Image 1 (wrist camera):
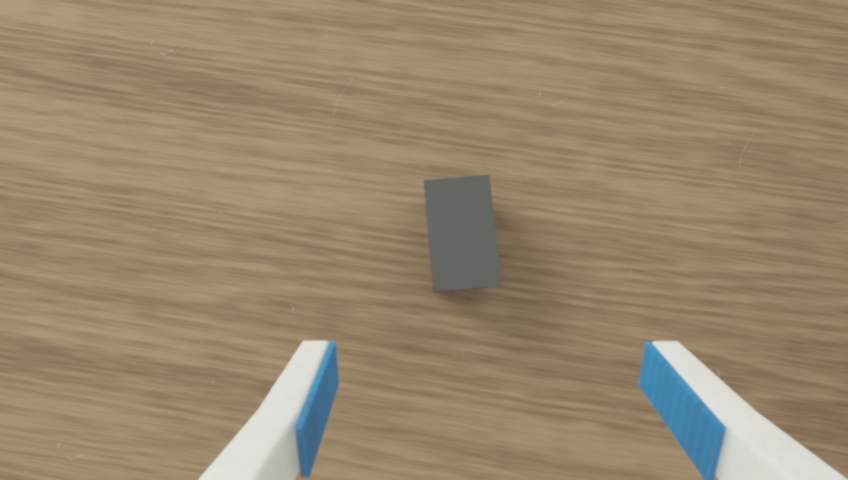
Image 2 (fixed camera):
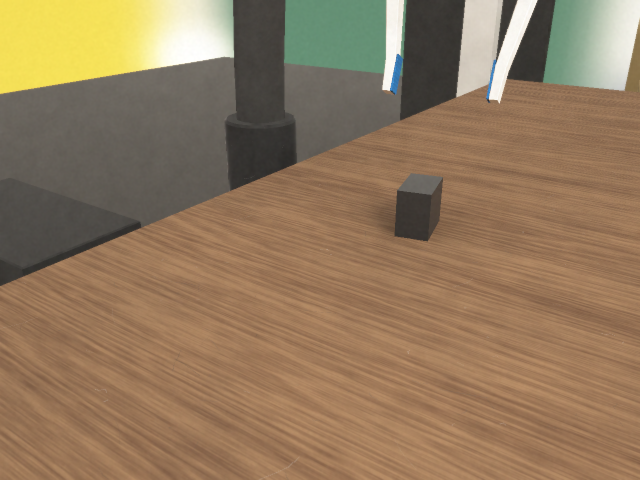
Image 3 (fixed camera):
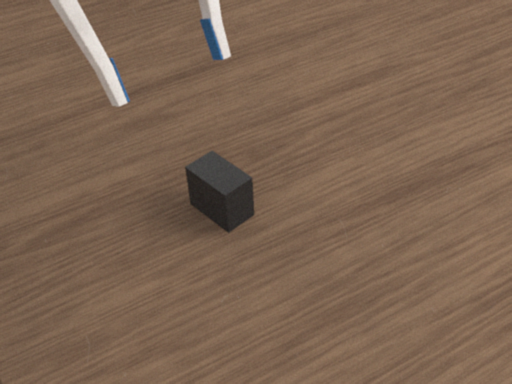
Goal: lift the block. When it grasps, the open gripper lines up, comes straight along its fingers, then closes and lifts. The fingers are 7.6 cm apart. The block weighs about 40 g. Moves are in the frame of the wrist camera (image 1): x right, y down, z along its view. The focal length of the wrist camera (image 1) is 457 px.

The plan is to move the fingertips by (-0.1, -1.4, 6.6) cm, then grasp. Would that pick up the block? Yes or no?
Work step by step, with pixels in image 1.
Open fingertips: (367, 282) and (559, 282)
Their height above the table: 3.4 cm
Way in: clear.
The fingers overlap it by 0.6 cm from their tips.
Width at the pads: 2.6 cm
Once gripped, the pads press on it head-on.
Weight: about 40 g
Center of mass: (459, 238)
The pads can hold that.
Answer: Yes

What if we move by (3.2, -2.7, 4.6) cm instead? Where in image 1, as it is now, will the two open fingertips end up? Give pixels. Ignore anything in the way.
(451, 251) and (669, 251)

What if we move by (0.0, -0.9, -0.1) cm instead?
(336, 328) and (643, 328)

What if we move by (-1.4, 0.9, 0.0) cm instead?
(282, 397) and (584, 398)

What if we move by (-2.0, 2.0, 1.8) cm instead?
(281, 414) and (543, 415)

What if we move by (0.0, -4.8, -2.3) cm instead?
(316, 155) and (695, 153)

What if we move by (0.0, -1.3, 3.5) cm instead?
(358, 294) and (589, 294)

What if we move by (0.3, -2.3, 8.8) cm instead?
(382, 257) and (554, 257)
